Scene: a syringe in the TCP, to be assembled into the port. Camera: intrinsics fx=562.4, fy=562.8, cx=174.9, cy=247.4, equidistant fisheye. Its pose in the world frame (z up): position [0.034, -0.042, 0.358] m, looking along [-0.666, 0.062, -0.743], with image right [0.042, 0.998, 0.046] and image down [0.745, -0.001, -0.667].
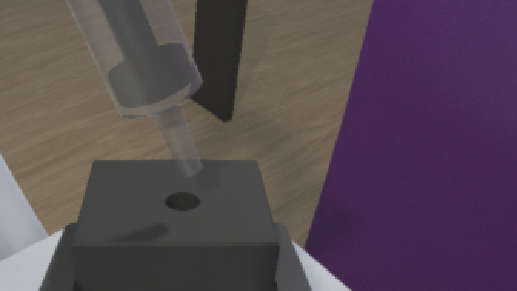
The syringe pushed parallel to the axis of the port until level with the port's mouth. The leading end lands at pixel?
(191, 210)

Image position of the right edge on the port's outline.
(200, 201)

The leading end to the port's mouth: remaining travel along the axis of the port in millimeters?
10 mm

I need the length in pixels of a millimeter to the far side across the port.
2.3

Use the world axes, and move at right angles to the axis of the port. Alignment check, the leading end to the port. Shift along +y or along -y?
-y

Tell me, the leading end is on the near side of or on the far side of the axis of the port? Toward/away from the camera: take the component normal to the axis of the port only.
Near side

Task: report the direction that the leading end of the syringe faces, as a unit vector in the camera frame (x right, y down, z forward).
[0.36, 0.75, 0.56]

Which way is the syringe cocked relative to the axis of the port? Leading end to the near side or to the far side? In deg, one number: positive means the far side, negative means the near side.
1

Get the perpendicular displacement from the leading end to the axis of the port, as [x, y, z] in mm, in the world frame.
[-3.9, -1.6, -0.9]

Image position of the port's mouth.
(182, 201)

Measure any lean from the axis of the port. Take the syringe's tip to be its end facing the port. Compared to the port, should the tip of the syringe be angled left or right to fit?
Left.

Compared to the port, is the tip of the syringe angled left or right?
Right.

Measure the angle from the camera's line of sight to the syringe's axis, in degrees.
63 degrees

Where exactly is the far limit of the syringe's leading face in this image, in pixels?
(191, 165)

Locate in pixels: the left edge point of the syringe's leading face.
(181, 173)

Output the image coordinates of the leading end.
(191, 170)

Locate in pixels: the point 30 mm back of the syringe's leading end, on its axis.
(136, 41)

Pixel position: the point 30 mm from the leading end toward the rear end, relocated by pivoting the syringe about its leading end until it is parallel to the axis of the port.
(193, 30)
